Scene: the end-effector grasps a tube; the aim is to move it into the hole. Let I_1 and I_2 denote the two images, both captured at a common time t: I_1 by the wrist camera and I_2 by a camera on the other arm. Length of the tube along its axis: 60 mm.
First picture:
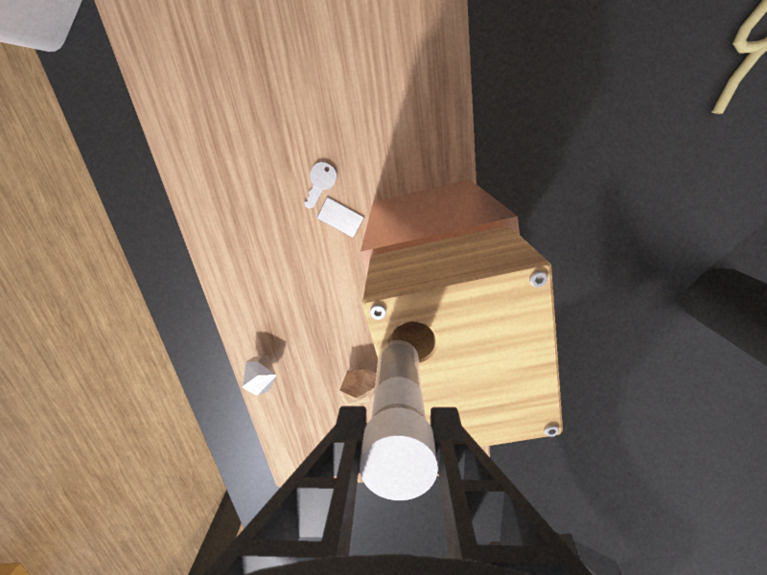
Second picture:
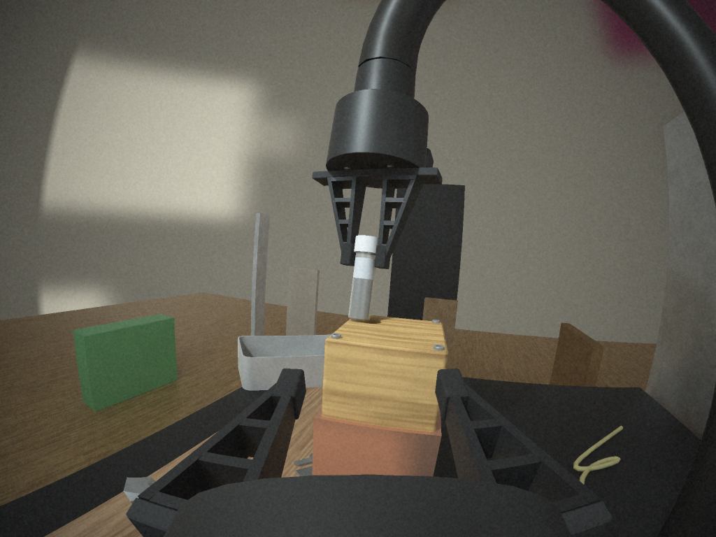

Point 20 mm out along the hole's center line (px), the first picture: (415, 373)
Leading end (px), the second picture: (358, 319)
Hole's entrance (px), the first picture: (412, 342)
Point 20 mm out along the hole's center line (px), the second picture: (371, 294)
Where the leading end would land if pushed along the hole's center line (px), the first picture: (398, 355)
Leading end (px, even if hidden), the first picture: (398, 357)
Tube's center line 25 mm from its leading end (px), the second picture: (363, 285)
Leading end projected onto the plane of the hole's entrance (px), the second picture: (358, 320)
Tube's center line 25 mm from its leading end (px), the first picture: (398, 391)
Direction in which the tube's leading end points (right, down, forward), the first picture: [0.04, -0.28, 0.96]
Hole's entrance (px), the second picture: (369, 320)
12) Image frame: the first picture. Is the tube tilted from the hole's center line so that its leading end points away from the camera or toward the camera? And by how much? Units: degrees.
8° away
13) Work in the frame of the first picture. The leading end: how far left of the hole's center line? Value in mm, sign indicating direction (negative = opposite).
6.1
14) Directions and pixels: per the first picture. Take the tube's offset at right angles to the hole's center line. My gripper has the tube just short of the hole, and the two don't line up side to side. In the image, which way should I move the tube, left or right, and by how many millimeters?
Right, 6.1 mm
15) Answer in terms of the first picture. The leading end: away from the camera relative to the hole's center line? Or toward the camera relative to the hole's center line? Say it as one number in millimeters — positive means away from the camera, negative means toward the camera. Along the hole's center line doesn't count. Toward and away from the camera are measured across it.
5.8
